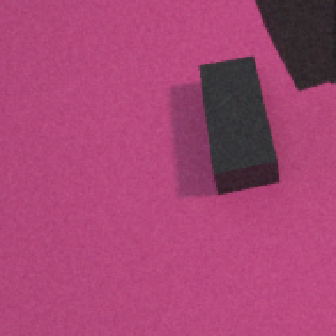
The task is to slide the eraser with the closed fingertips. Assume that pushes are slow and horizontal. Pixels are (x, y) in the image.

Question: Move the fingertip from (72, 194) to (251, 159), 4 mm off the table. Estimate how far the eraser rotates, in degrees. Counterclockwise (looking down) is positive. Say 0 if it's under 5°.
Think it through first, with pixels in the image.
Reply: In the image, it goes mostly right.
The center of mass is at (237, 120).
The push's line passes below the center of mass.
Pushing right, below the center of mass, turns it counterclockwise.
Answer: 40
